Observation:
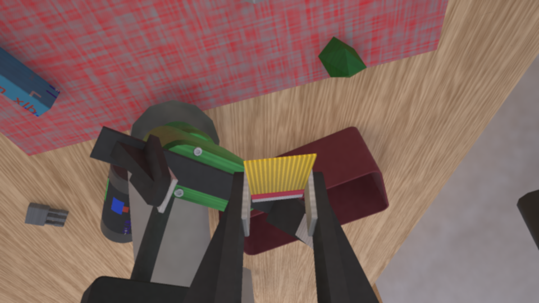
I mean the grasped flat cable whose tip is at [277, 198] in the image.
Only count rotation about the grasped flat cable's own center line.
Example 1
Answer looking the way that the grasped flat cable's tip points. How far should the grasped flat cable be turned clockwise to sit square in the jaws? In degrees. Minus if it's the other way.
6
